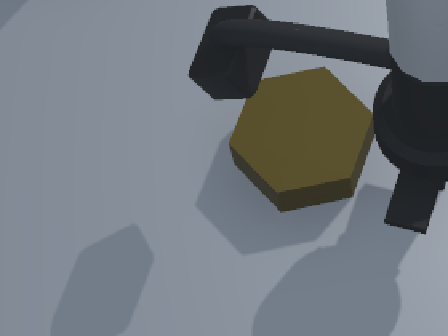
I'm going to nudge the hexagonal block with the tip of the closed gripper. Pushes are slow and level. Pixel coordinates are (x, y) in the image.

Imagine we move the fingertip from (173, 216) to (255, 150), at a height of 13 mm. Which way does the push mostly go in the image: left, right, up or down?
right

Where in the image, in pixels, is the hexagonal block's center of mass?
(303, 139)

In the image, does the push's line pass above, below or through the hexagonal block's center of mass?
Above it

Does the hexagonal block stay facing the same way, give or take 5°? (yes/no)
no
